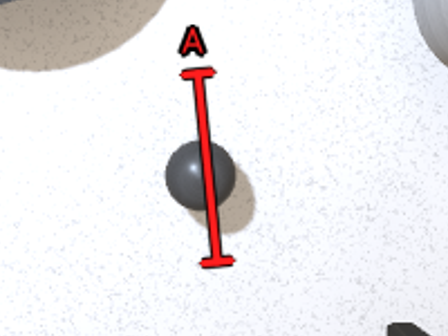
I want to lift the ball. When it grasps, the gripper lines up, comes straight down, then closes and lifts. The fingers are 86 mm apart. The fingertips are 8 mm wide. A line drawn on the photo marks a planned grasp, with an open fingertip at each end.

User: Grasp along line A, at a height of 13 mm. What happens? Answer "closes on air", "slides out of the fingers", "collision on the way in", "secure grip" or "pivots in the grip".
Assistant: secure grip
